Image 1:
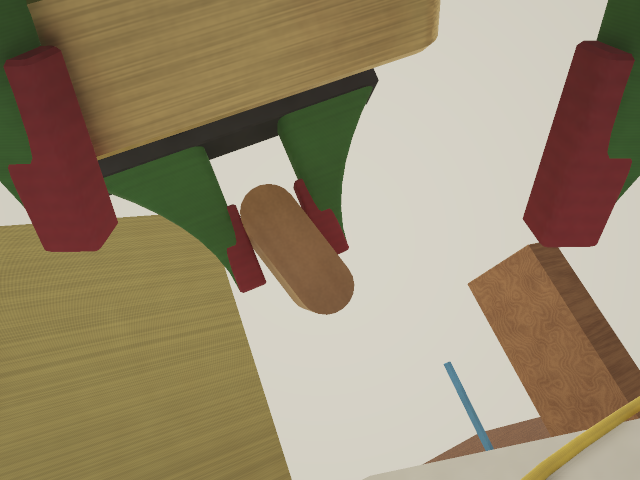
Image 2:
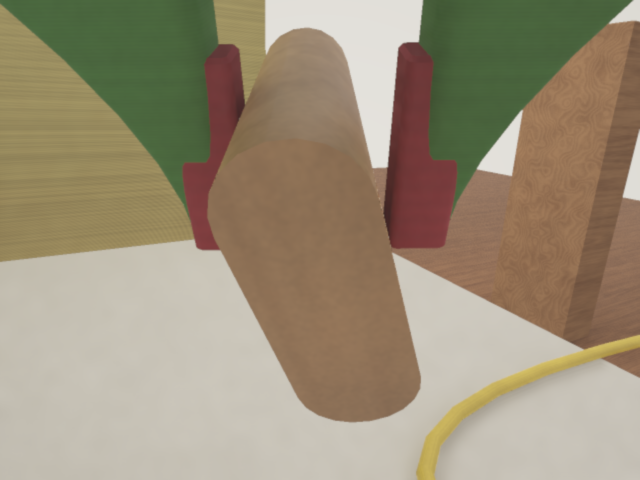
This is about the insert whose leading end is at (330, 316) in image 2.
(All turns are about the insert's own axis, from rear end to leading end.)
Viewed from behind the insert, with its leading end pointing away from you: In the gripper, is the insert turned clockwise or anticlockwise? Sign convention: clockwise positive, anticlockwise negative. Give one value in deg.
15
